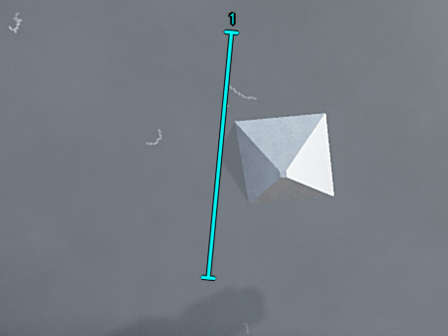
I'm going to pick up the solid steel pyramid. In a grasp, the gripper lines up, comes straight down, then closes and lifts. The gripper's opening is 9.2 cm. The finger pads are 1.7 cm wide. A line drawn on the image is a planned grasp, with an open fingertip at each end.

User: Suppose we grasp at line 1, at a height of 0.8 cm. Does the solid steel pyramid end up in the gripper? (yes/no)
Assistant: no
